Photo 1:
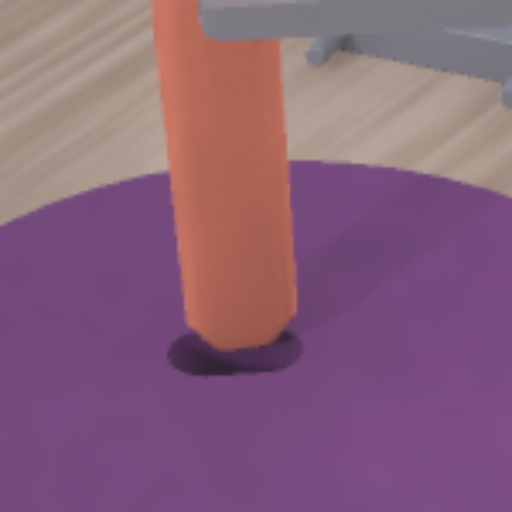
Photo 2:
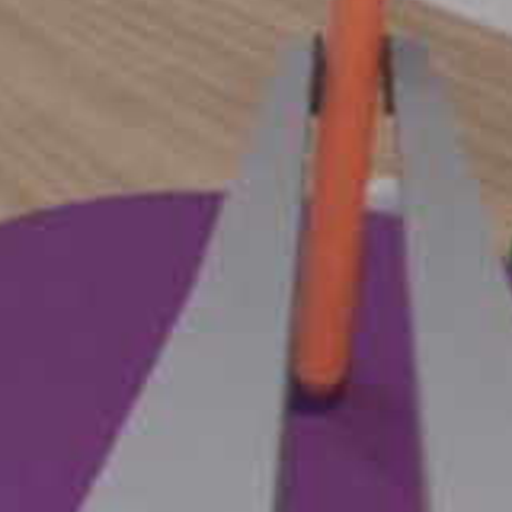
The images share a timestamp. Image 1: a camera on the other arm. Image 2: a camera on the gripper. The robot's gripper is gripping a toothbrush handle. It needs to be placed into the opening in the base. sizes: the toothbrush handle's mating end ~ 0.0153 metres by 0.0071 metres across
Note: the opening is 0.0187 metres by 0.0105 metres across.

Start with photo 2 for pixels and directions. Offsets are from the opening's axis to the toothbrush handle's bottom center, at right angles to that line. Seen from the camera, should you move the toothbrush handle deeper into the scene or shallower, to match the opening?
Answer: Deeper

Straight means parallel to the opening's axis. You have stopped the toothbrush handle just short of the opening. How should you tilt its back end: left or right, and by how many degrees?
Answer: Left, 2°

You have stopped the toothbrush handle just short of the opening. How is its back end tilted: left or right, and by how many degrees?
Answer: Right, 2°

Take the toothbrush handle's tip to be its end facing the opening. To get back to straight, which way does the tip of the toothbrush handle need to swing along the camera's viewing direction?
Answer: Away from the camera

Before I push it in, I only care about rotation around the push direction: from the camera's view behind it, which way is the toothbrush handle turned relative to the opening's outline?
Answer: Counterclockwise

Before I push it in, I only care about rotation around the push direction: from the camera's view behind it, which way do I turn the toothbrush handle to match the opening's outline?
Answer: Clockwise

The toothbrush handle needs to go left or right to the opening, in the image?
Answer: Left
